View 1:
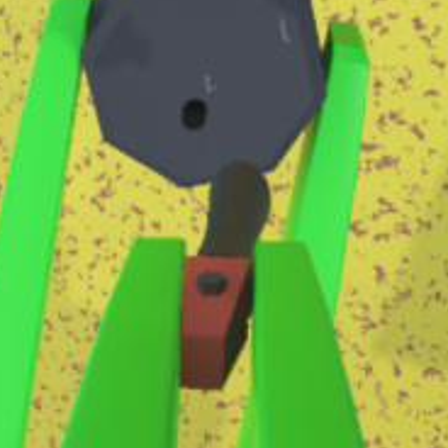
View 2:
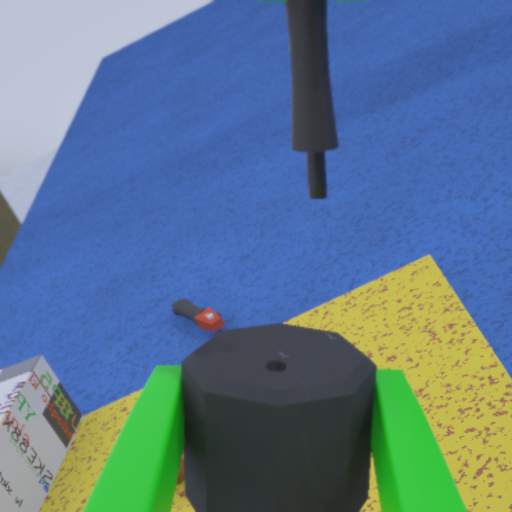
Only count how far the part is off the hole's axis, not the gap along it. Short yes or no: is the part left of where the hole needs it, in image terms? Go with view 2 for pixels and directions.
No
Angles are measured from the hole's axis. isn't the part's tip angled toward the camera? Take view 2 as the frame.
yes
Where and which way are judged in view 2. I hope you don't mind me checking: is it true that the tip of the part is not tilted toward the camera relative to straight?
No
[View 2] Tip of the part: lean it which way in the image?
Left
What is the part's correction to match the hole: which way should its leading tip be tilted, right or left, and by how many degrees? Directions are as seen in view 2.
Left, 5.4 degrees
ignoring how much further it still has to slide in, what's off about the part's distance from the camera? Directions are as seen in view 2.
it's too far
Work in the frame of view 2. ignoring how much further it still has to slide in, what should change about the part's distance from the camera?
make it closer
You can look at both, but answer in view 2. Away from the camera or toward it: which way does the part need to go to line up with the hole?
toward
